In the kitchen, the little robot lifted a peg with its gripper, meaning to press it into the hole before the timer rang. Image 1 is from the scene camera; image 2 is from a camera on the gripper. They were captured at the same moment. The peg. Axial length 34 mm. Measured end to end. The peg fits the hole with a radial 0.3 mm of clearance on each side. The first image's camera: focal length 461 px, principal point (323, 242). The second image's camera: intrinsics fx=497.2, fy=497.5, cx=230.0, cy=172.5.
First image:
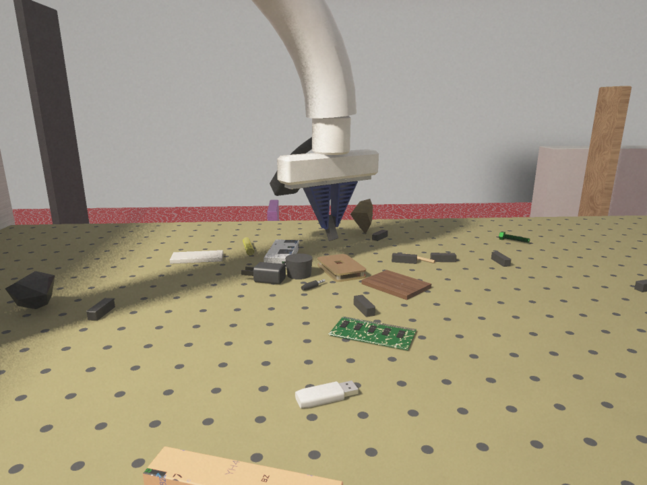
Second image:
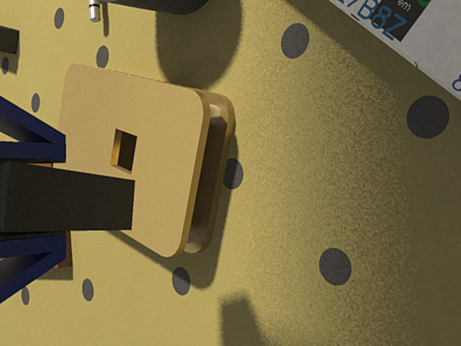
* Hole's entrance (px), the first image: (339, 262)
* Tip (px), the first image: (333, 239)
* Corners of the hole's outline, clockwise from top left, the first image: (333, 261), (341, 260), (344, 262), (337, 263)
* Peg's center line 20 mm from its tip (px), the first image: (329, 225)
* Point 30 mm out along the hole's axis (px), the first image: (339, 240)
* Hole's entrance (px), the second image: (123, 151)
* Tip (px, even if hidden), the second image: (114, 204)
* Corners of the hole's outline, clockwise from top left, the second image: (115, 128), (137, 136), (131, 174), (110, 165)
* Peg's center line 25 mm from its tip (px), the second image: (24, 197)
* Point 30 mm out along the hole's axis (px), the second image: (17, 146)
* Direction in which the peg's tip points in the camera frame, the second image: [0.38, 0.10, 0.92]
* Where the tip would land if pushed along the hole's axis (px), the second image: (190, 200)
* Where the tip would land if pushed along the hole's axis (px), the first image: (333, 254)
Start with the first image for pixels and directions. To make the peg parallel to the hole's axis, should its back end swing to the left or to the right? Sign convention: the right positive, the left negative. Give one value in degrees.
17.3
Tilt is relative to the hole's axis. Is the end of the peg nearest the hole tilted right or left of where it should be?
right
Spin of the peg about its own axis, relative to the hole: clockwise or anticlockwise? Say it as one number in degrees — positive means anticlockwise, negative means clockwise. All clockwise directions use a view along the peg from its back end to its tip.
15.0
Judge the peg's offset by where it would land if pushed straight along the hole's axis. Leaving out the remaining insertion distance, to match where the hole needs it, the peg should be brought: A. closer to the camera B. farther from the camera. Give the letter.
A
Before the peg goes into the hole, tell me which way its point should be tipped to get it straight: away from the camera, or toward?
Away
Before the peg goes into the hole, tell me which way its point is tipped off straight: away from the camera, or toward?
Toward
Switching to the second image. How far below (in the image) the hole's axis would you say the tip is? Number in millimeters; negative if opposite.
12.9
